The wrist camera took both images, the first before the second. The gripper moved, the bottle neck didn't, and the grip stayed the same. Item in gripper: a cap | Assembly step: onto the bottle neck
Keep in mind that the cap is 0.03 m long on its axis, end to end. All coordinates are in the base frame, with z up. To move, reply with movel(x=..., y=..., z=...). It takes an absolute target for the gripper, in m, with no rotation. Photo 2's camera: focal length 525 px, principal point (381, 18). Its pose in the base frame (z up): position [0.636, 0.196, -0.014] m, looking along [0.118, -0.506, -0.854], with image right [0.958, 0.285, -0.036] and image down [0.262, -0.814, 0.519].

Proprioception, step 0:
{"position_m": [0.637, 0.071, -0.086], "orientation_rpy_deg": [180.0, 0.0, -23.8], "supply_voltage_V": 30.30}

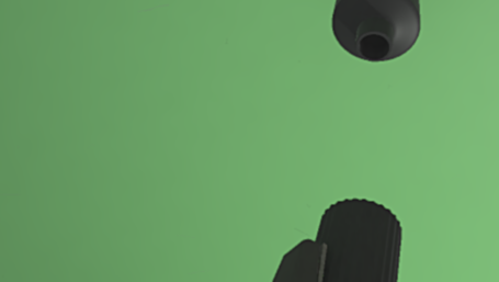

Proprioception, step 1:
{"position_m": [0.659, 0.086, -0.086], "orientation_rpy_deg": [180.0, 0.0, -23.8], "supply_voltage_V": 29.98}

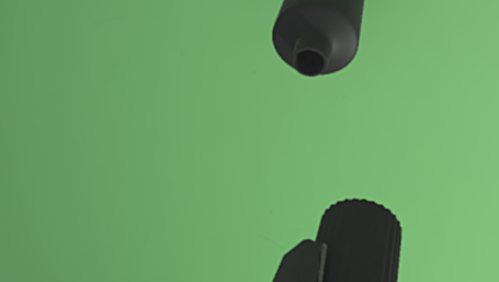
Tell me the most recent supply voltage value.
29.98 V

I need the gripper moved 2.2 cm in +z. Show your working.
Now at [0.659, 0.086, -0.086]
Move by [0.000, 0.000, 0.022]
x: 0.659 + 0.000 = 0.659
y: 0.086 + 0.000 = 0.086
z: -0.086 + 0.022 = -0.064
Answer: movel(x=0.659, y=0.086, z=-0.064)
